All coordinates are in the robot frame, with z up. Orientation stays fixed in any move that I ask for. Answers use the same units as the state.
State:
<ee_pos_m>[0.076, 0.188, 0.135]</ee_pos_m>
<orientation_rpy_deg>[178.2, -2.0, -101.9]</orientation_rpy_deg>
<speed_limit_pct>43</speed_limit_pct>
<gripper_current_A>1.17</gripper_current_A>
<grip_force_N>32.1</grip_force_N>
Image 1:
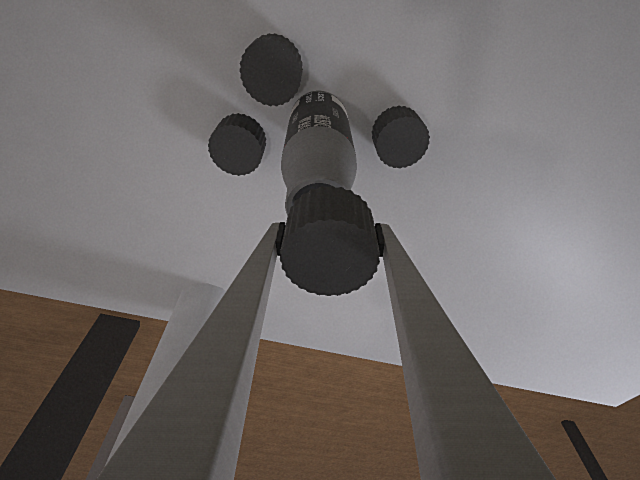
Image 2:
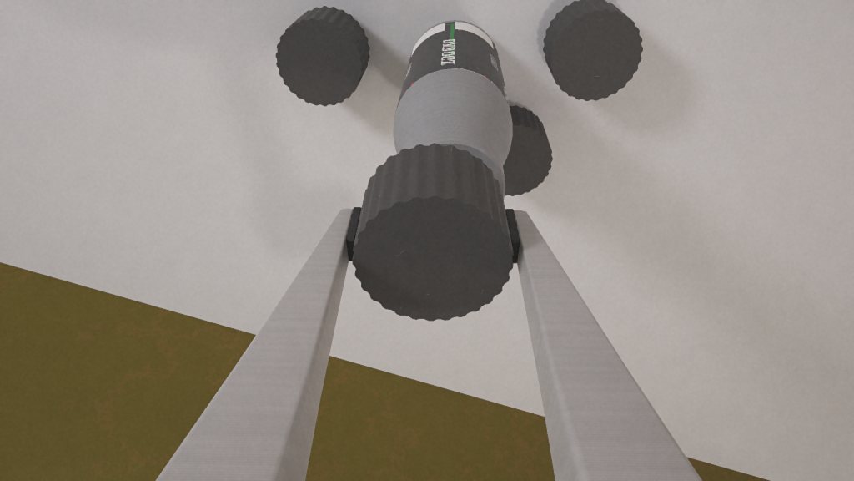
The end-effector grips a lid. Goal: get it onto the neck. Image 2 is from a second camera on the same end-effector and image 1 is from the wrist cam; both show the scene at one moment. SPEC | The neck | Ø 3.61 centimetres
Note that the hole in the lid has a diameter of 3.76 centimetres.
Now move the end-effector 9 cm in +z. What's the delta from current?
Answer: [0.000, 0.000, 0.090]
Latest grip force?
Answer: 32.1 N
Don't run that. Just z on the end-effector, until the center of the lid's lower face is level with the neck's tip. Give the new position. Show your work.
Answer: Now at [0.076, 0.188, 0.135]
Move by [0.000, 0.000, -0.013]
x: 0.076 + 0.000 = 0.076
y: 0.188 + 0.000 = 0.188
z: 0.135 - 0.013 = 0.122
=> [0.076, 0.188, 0.122]
